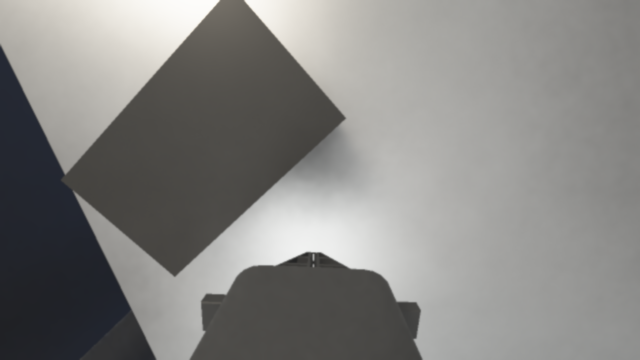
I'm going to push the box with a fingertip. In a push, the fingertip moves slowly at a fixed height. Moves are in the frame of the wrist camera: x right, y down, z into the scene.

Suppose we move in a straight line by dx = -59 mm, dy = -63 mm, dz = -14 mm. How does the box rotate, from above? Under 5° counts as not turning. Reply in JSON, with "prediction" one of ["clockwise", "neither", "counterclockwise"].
{"prediction": "neither"}
